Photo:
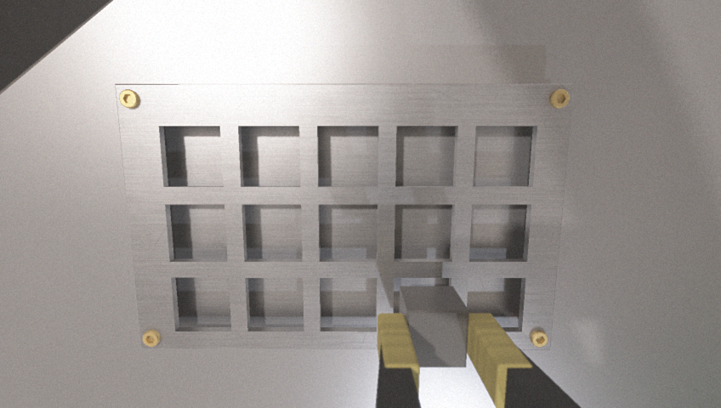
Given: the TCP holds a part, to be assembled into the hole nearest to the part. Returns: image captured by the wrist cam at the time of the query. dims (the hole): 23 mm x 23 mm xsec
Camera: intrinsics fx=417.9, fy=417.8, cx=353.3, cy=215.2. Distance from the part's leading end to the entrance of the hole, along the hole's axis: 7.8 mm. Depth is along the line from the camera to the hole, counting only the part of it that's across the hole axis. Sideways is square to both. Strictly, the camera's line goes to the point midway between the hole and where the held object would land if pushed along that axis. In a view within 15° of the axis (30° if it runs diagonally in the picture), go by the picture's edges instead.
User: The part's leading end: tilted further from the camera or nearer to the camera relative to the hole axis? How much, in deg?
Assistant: 0.3° further
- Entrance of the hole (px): (421, 305)
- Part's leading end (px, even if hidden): (425, 310)
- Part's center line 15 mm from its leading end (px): (432, 327)
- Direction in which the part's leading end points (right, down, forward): [0.01, -0.17, 0.98]
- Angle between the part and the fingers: 0.5°
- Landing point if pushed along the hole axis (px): (421, 302)
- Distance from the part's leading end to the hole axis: 1 mm
